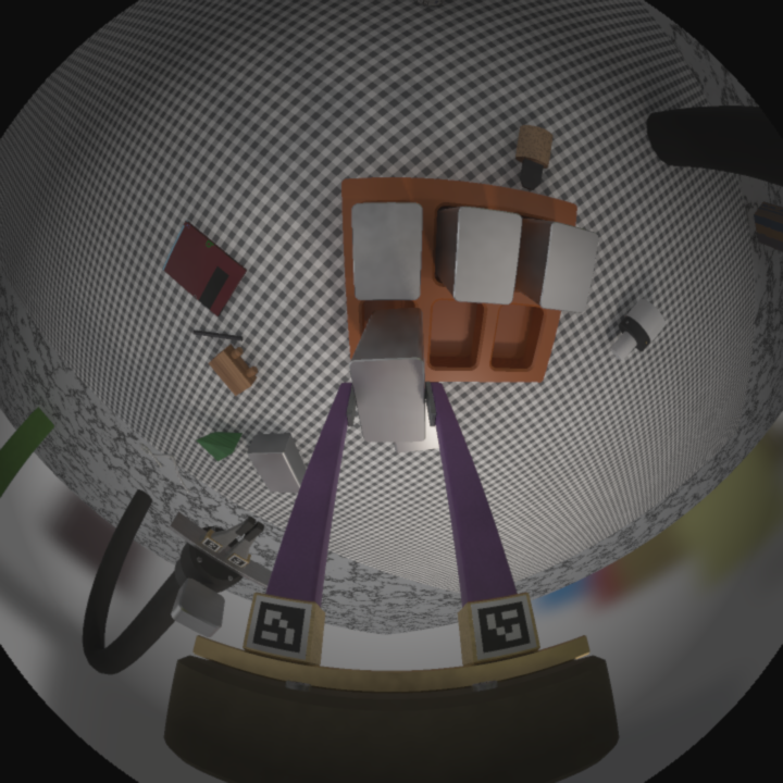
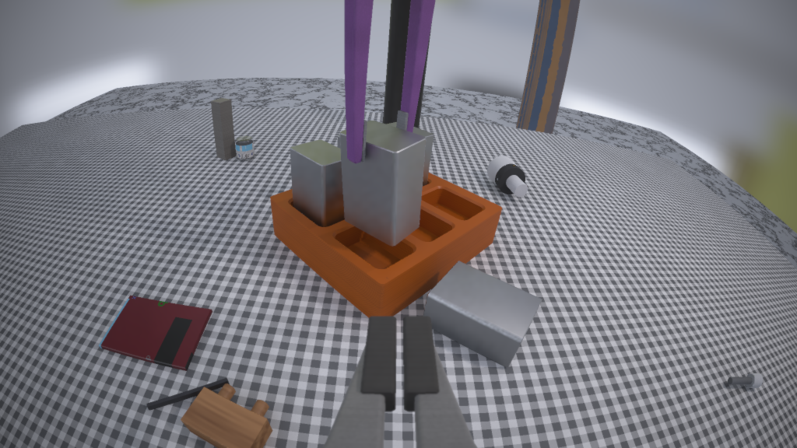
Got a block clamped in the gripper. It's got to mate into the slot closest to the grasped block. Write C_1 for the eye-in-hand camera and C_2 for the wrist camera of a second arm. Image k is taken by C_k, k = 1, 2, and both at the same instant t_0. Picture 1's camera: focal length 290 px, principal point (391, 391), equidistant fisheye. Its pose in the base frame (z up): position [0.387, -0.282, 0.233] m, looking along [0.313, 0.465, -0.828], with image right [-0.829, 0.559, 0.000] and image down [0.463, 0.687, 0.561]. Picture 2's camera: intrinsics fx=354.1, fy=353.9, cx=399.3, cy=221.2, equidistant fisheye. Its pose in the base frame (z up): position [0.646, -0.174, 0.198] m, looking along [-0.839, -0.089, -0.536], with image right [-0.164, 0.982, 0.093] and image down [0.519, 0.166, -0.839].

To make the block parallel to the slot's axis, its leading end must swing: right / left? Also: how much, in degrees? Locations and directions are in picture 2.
Left, 3.4 degrees
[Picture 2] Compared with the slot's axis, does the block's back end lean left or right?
Left
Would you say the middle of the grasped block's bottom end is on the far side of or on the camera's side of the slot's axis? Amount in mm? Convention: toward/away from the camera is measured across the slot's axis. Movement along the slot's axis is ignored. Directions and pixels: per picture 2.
Far side, 5.7 mm
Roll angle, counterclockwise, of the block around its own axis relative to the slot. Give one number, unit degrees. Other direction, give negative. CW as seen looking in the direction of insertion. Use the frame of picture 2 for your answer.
5.3
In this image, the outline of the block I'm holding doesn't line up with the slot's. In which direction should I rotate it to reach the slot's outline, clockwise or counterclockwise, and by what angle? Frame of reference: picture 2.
Clockwise, 5.3°.
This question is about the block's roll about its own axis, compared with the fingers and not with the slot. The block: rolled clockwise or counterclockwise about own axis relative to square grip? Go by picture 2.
Counterclockwise
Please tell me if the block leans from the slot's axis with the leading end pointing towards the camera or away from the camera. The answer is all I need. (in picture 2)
Away
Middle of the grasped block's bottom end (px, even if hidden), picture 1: (399, 342)
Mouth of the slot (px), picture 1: (388, 335)
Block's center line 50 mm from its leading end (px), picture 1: (393, 381)
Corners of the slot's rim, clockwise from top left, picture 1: (360, 300), (416, 300), (413, 368), (364, 368)
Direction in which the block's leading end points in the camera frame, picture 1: [0.09, -0.56, 0.82]
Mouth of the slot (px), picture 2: (373, 241)
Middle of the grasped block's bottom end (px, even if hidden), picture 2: (381, 223)
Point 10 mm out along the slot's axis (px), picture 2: (374, 230)
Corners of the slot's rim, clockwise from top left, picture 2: (332, 234), (368, 217), (416, 248), (380, 269)
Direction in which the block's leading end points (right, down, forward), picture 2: [-0.03, 0.81, 0.59]
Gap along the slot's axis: 12.9 mm
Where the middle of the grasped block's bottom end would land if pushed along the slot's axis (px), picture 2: (380, 237)
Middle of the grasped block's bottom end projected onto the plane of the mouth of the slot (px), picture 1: (399, 335)
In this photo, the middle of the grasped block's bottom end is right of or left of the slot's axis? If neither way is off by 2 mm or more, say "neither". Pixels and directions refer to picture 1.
Right
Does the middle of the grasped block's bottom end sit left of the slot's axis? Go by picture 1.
No
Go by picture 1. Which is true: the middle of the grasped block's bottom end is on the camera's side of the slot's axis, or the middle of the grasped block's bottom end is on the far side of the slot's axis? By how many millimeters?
Camera's side, 0.4 mm
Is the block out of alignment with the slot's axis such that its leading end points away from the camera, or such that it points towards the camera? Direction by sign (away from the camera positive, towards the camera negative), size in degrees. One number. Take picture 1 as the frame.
0.0
